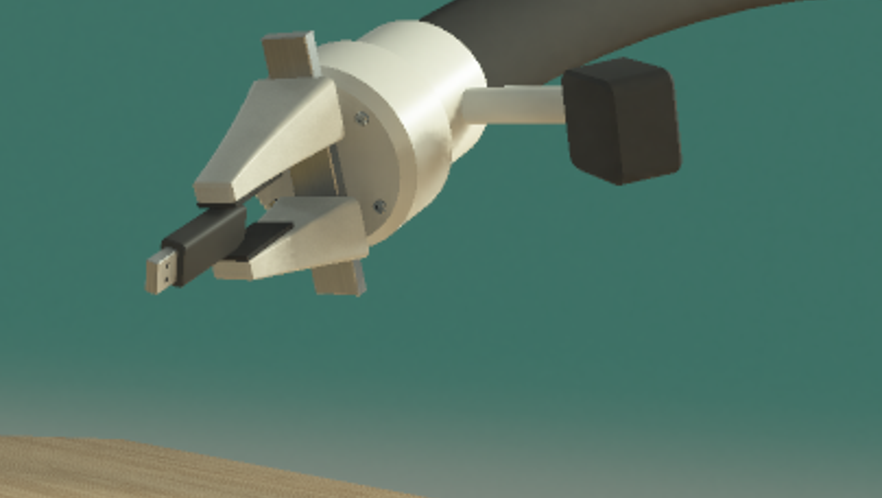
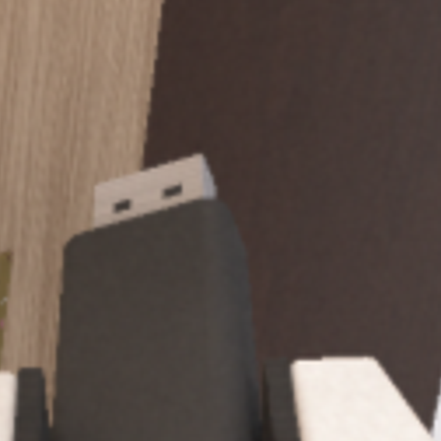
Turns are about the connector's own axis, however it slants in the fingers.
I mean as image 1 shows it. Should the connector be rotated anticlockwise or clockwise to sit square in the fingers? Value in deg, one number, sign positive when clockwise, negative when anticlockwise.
-18
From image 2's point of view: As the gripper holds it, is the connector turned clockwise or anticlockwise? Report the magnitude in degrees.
Anticlockwise, 18°
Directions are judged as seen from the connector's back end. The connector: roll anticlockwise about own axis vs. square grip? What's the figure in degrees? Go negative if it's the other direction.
18
